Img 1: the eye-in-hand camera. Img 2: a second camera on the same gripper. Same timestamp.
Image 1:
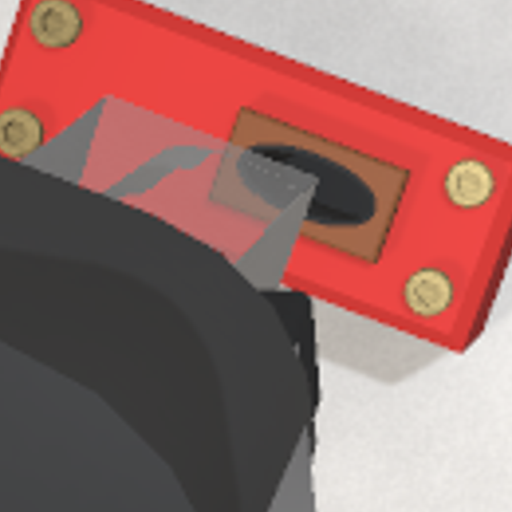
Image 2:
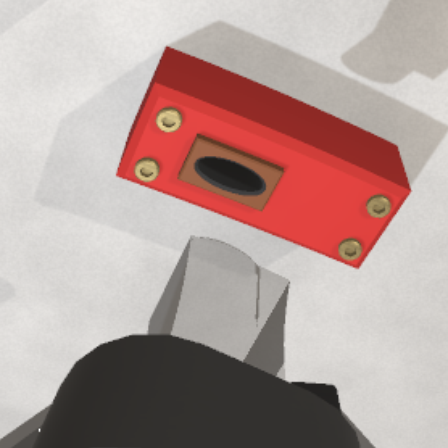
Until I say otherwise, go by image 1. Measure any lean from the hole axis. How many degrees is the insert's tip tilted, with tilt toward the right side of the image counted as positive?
-2°
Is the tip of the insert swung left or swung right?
It's swung left.
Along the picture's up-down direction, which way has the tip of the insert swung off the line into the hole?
Upward
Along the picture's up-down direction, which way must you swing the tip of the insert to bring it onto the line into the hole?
Downward
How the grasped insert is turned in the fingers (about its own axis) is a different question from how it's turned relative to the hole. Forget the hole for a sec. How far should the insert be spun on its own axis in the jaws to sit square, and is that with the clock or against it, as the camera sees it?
23 degrees against the clock
